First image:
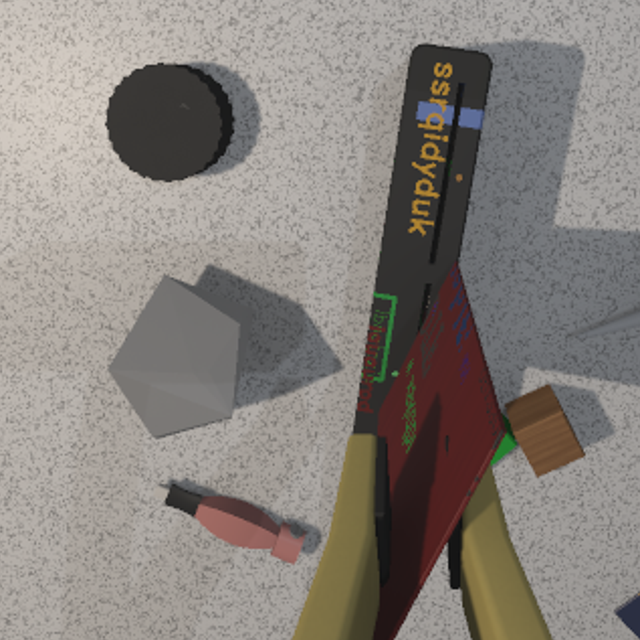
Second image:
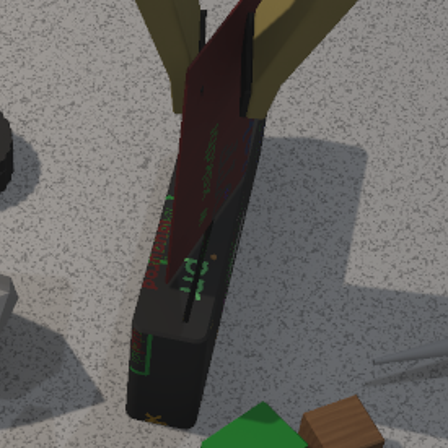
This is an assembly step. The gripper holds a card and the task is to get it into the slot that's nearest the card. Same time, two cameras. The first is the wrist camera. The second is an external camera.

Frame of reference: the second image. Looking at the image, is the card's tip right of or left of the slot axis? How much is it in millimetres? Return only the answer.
0 mm

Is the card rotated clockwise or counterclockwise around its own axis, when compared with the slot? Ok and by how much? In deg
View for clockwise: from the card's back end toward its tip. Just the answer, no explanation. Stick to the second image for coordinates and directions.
17° clockwise

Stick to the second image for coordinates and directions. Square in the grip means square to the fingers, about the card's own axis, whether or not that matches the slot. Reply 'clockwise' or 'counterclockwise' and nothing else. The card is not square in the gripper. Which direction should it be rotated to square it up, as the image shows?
counterclockwise

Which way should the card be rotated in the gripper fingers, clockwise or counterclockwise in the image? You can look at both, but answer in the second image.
Counterclockwise

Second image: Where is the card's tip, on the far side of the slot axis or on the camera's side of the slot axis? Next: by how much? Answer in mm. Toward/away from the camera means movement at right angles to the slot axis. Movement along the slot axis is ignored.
11 mm to the far side
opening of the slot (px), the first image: [414, 367]
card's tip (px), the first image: [417, 337]
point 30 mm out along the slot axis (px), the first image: [416, 424]
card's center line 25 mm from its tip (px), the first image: [419, 379]
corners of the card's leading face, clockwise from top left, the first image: [453, 264], [455, 265], [383, 408], [381, 407]
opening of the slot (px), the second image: [201, 255]
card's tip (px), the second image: [206, 227]
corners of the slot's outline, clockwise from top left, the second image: [214, 192], [220, 193], [188, 322], [182, 320]
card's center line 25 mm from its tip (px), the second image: [213, 170]
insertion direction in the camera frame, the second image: [-0.05, 0.48, 0.88]
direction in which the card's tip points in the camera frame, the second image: [-0.05, 0.48, 0.88]
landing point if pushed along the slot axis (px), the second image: [205, 230]
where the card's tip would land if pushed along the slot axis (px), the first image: [417, 335]
